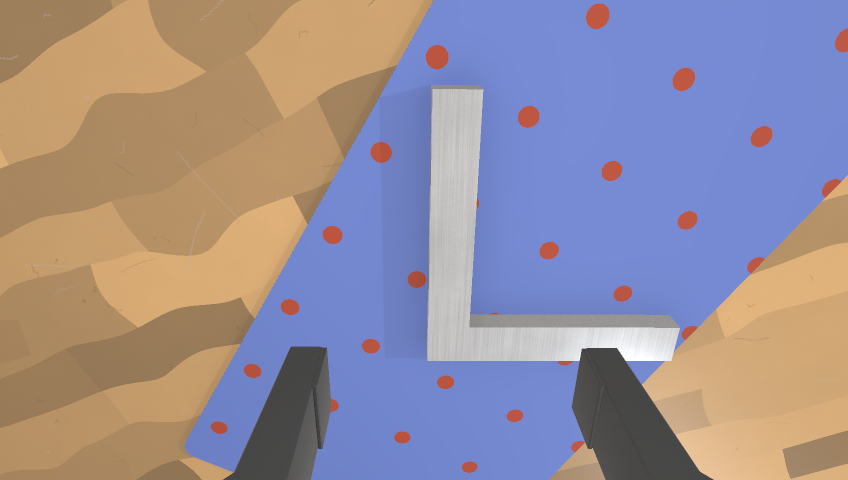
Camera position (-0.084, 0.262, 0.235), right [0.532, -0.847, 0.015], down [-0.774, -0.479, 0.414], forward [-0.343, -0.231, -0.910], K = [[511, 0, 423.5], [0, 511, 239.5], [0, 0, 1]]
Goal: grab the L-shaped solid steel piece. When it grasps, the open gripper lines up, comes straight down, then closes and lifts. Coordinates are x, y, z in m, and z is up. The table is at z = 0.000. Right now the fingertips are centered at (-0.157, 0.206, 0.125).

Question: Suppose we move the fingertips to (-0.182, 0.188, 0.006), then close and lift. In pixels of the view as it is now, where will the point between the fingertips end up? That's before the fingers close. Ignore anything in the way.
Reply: (440, 272)

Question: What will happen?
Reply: It's held firmly, and lifts cleanly.
